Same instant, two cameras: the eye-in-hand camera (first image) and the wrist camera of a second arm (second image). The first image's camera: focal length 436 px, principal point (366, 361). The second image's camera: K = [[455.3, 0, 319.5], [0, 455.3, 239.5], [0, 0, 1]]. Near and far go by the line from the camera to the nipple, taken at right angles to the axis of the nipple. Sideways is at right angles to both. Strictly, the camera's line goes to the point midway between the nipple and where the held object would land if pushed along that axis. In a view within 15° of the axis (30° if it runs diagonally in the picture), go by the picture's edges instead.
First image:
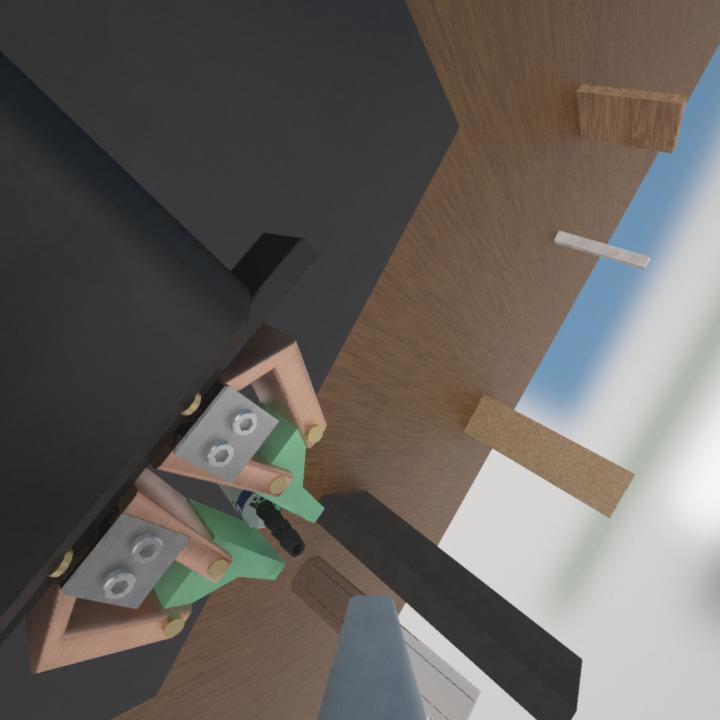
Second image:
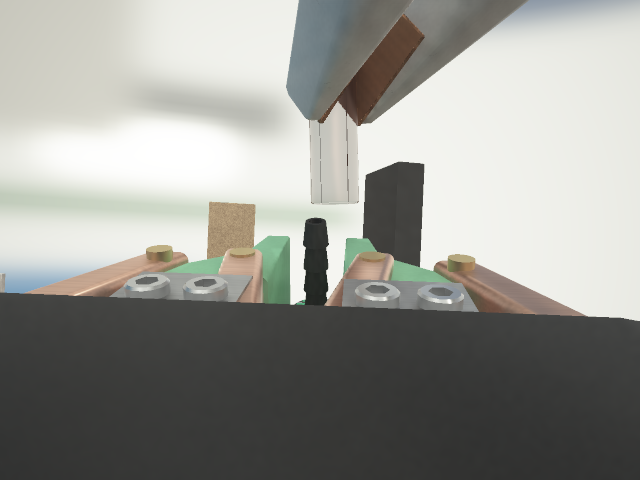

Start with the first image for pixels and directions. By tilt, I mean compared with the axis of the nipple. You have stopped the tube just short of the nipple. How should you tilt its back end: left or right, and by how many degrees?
Left, 8.9°
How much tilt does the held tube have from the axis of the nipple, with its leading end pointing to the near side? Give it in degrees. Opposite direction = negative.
19.2
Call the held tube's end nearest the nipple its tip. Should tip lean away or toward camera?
away
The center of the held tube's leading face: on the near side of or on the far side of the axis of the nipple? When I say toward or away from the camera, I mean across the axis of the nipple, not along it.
far side
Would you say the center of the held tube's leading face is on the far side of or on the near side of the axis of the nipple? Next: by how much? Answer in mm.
6.0 mm to the far side
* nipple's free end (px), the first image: (297, 549)
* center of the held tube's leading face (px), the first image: (305, 572)
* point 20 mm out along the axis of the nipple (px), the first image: (337, 598)
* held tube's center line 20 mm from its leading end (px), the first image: (364, 624)
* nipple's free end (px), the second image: (315, 221)
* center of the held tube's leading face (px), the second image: (334, 203)
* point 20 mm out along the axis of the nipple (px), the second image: (315, 123)
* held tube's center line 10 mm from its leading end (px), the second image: (333, 157)
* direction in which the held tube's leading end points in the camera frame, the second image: [0.02, 1.00, 0.03]
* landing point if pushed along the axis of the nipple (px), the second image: (334, 213)
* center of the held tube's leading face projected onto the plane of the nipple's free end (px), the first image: (301, 567)
